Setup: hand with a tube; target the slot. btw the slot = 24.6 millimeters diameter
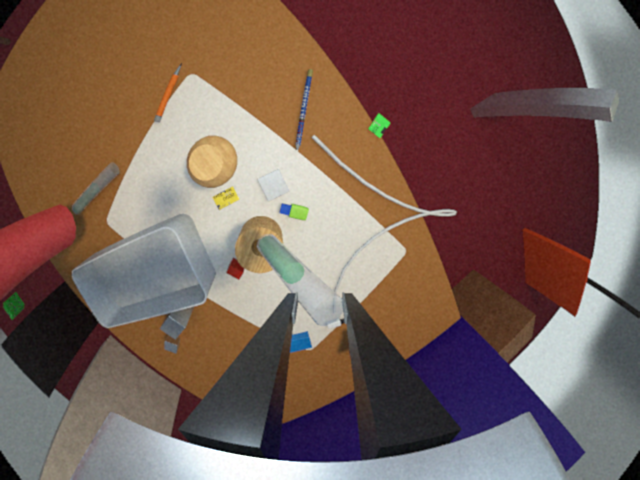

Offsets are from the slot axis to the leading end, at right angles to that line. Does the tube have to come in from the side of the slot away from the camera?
No
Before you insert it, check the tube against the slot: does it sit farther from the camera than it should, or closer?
Closer
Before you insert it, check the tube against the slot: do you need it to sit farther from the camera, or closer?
Farther
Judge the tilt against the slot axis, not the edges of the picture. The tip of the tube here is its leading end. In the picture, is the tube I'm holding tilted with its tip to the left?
Yes
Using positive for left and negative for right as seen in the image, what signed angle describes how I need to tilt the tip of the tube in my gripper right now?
-19°
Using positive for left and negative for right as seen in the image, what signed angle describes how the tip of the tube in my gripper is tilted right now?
19°
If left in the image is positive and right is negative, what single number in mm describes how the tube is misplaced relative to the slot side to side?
-7 mm
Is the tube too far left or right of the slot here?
right
